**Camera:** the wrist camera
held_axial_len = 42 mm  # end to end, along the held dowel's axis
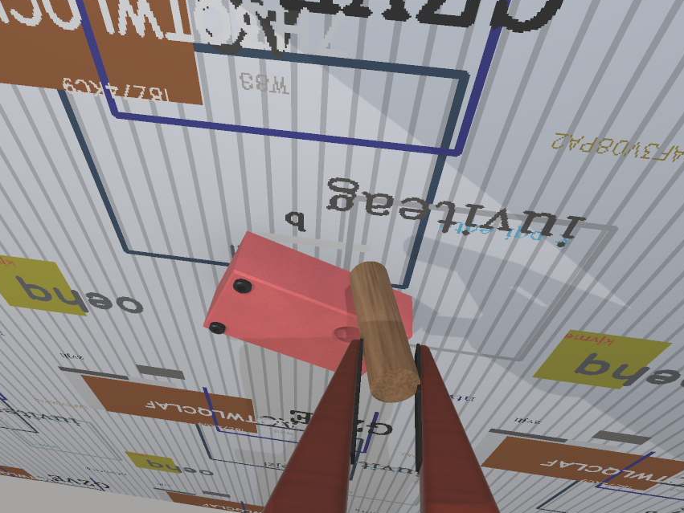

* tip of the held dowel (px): x=368, y=276
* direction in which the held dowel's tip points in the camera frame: [-0.08, -0.51, 0.86]
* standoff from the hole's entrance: 5.9 mm
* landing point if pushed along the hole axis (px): x=369, y=262
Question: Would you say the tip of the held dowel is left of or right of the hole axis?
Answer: right
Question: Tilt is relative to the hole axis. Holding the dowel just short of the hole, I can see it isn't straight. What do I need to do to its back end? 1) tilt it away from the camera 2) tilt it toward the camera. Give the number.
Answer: 1
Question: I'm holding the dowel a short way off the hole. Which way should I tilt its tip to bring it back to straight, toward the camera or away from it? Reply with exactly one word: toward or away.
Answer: toward
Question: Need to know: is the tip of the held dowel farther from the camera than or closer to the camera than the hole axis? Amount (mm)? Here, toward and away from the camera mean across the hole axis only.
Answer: 47.9 mm closer
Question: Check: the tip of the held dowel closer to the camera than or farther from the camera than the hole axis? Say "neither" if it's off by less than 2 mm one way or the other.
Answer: closer
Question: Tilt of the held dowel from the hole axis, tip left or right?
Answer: left
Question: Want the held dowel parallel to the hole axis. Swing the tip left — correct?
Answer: no
